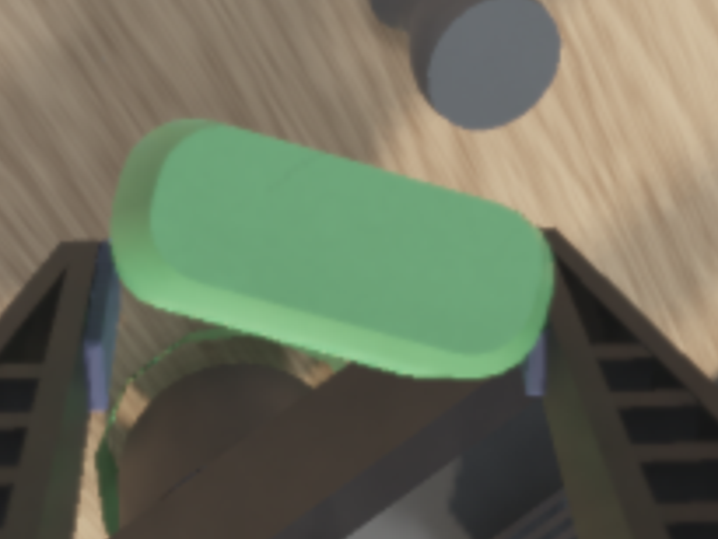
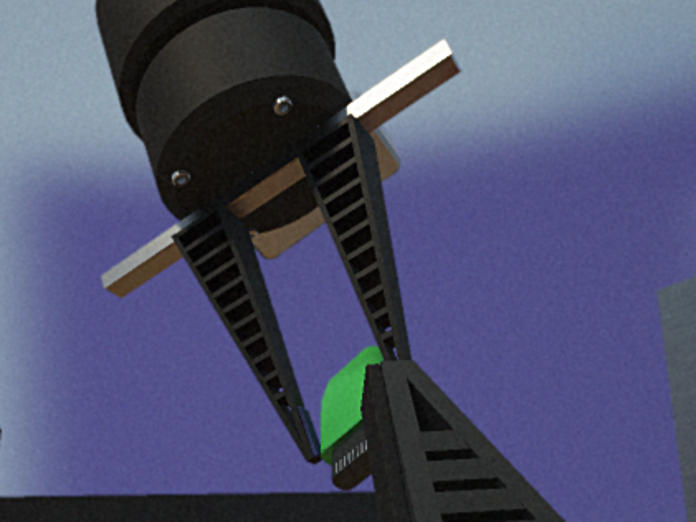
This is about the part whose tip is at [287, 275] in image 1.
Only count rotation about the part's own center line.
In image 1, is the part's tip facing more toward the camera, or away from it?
away
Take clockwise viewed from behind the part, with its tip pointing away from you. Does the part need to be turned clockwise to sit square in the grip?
no
